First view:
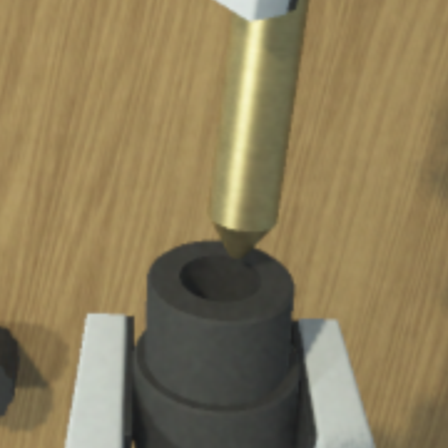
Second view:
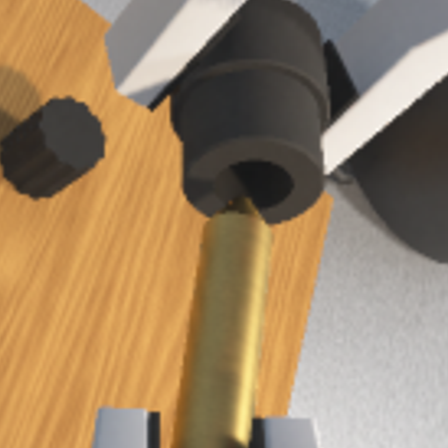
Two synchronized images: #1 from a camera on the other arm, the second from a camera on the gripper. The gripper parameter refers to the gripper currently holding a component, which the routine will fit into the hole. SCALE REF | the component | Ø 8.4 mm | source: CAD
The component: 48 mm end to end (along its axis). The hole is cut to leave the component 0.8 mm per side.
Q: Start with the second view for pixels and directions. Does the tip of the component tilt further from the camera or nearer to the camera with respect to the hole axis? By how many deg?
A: 1° nearer
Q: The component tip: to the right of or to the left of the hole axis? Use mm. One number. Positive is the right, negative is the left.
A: -1.5
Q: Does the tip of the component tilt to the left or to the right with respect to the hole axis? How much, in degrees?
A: 8° right
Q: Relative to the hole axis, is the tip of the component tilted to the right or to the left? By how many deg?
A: 8° right
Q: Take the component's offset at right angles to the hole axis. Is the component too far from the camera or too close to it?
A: Too close to the camera, by 1.1 mm.
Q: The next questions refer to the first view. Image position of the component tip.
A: [236, 255]
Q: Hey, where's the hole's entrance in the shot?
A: [220, 277]
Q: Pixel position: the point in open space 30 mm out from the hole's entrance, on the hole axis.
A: [233, 44]
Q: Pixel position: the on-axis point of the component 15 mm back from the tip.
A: [252, 137]
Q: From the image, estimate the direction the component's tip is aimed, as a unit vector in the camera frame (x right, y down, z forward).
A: [-0.09, 0.96, 0.25]
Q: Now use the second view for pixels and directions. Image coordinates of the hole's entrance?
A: [253, 185]
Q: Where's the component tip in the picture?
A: [241, 200]
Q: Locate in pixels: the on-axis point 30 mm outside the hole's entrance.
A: [265, 403]
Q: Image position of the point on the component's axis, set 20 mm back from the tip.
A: [223, 343]
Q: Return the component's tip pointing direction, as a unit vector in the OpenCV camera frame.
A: [0.20, -0.75, 0.63]
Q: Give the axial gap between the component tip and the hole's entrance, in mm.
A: 3.0
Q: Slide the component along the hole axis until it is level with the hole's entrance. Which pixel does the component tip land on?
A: [240, 180]
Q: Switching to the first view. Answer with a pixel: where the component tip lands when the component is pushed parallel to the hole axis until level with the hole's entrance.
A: [235, 276]
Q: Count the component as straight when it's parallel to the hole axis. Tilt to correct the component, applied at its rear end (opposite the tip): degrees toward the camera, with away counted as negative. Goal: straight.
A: 7°
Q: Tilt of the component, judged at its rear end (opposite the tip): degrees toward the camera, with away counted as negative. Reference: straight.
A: -7°
